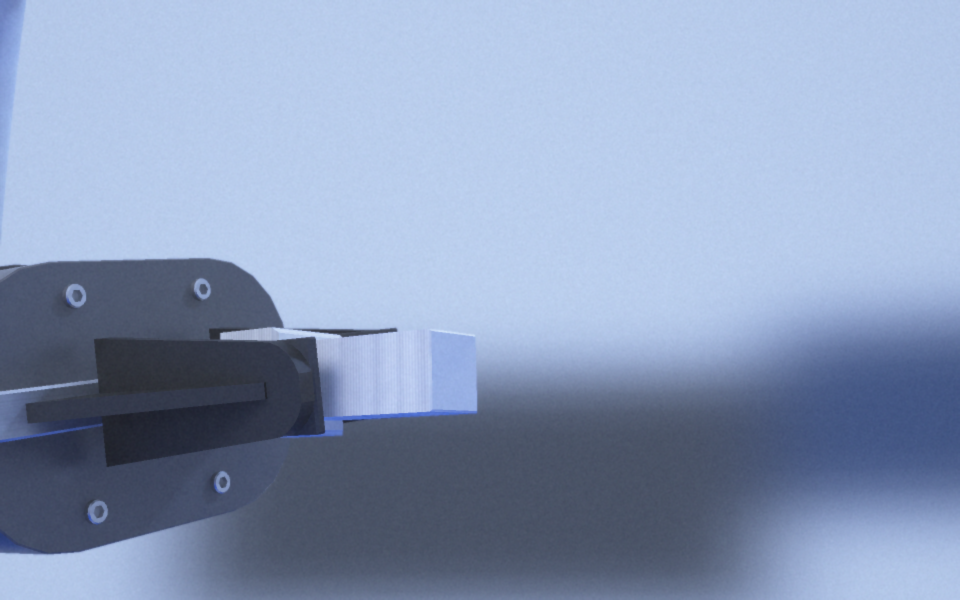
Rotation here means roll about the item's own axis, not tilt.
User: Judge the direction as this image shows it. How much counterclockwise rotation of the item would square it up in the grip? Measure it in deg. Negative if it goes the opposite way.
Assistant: 8.3
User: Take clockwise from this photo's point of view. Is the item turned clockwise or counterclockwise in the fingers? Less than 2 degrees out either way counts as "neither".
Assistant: clockwise
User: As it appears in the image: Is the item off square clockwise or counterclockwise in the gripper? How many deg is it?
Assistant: clockwise, 8.3 degrees
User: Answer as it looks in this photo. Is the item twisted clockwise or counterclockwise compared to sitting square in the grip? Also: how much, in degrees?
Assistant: clockwise, 8.3 degrees
